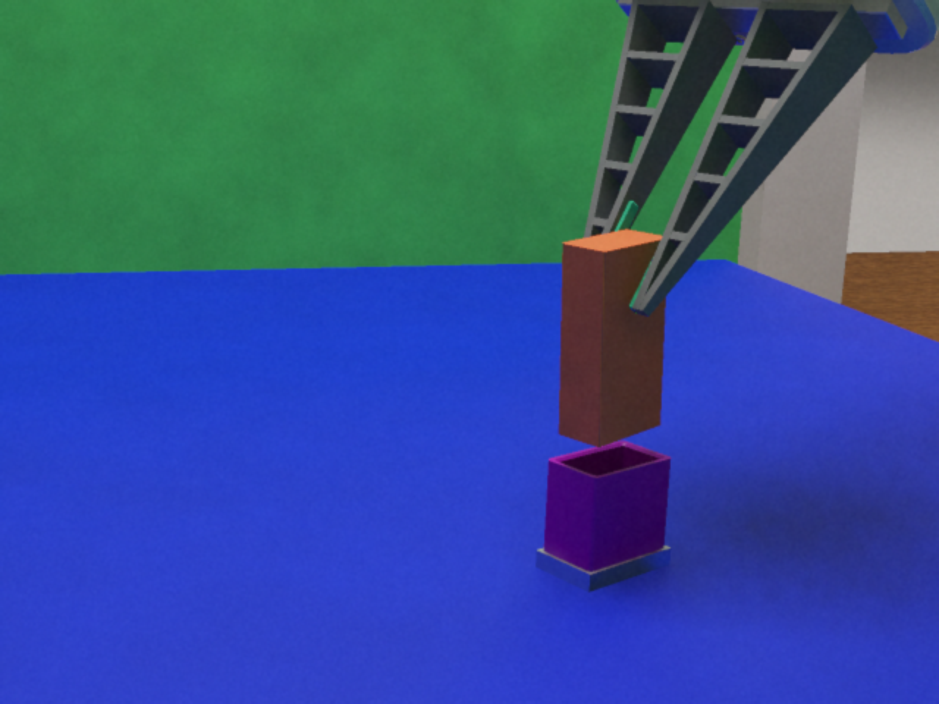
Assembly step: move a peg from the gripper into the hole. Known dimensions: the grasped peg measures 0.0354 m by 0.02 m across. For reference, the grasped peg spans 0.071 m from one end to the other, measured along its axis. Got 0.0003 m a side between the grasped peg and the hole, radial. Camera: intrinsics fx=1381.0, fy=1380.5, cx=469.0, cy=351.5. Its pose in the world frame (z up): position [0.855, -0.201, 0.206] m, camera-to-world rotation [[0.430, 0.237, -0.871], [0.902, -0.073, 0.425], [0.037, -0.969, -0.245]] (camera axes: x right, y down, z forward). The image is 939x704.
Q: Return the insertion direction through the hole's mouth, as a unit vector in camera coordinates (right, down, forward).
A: [-0.04, 0.97, 0.24]
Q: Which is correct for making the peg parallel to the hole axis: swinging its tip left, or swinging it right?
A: Left
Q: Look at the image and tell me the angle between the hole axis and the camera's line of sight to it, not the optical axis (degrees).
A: 72
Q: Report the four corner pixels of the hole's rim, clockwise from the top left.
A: (556, 459), (623, 443), (663, 457), (595, 475)
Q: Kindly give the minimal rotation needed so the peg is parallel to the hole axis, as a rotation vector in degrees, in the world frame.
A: [-3, -1, 0]
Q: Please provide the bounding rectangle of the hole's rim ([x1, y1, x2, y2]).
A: [556, 443, 663, 475]
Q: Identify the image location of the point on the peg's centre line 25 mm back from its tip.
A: (612, 364)
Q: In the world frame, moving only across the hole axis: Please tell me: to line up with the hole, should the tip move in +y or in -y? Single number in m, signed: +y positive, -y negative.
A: 0.0040
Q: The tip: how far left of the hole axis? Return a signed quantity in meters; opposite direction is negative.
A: 0.0007
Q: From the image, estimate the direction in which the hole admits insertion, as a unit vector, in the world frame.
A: [0.00, 0.00, -1.00]
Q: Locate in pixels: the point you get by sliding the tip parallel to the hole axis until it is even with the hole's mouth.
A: (607, 463)
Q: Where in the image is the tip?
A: (610, 429)
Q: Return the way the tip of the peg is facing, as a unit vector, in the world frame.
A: [-0.02, 0.05, -1.00]
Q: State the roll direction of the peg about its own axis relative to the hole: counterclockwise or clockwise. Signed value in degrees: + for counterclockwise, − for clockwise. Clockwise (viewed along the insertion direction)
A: 4
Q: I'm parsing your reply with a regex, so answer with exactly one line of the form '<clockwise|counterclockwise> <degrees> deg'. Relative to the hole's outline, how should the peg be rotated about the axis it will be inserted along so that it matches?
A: clockwise 4 deg
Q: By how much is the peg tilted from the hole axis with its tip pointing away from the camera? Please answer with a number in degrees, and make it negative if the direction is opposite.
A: 2
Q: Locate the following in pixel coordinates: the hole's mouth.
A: (610, 458)
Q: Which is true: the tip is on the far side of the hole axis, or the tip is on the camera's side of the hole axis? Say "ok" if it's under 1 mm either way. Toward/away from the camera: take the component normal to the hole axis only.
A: Camera's side
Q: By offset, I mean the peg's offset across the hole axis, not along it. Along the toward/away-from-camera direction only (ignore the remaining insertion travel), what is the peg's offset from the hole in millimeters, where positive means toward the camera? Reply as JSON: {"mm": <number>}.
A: {"mm": 6.3}
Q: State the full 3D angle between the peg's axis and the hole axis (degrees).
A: 3
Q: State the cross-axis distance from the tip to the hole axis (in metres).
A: 0.0064
